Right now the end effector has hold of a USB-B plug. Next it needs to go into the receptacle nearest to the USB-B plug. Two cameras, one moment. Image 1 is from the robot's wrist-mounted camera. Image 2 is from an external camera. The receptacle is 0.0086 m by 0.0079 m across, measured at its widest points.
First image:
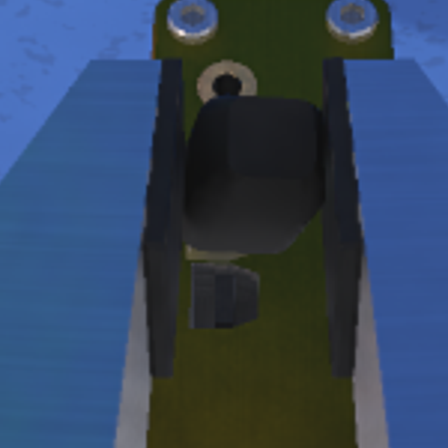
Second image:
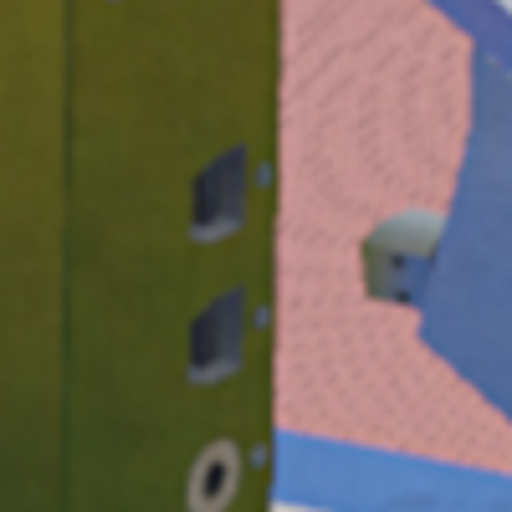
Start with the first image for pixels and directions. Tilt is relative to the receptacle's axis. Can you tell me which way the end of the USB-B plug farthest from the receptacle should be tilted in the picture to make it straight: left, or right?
Left
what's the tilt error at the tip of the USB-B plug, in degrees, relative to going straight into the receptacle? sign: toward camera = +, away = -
-11.5°
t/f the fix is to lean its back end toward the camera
false
